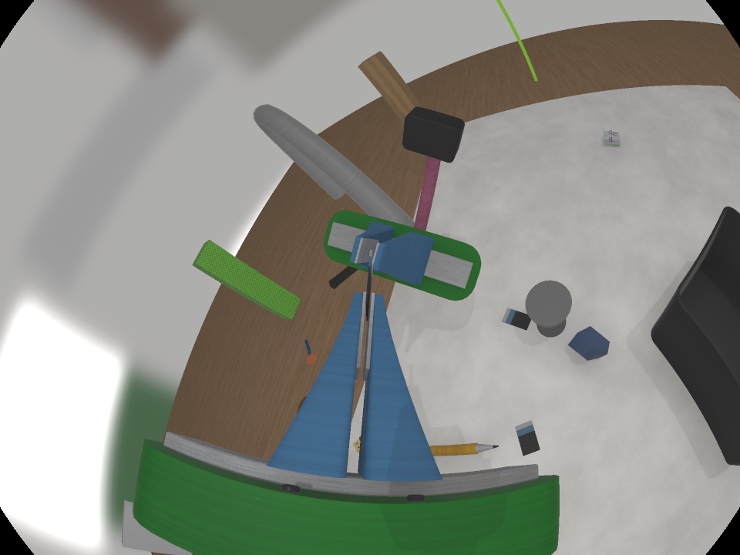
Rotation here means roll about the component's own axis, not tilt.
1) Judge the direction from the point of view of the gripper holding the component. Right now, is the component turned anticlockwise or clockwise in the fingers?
anticlockwise
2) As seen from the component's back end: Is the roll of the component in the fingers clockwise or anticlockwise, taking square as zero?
anticlockwise
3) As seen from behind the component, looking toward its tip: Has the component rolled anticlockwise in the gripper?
yes
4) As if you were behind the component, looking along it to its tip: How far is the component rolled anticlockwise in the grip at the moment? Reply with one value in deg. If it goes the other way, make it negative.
6.2
